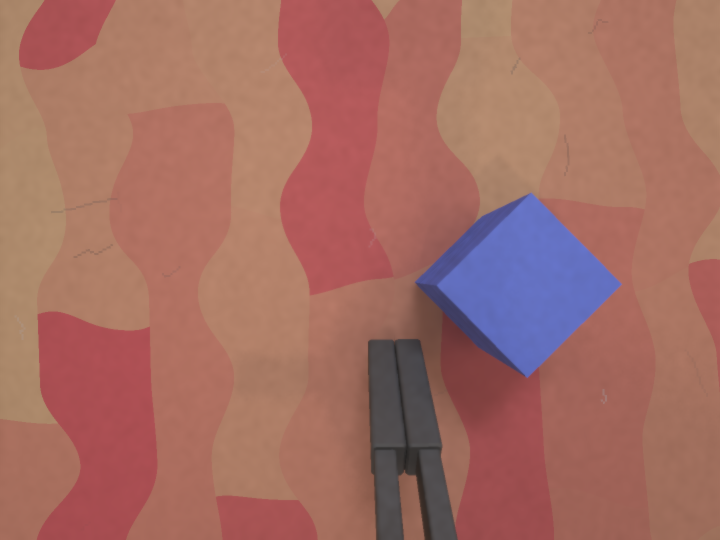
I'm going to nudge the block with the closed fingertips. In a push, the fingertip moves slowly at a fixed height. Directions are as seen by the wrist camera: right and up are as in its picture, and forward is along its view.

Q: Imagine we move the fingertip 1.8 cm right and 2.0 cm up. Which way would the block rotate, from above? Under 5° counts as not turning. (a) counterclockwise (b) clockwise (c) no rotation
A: b

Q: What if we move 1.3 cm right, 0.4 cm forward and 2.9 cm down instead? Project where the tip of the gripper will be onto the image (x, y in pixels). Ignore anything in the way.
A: [434, 441]
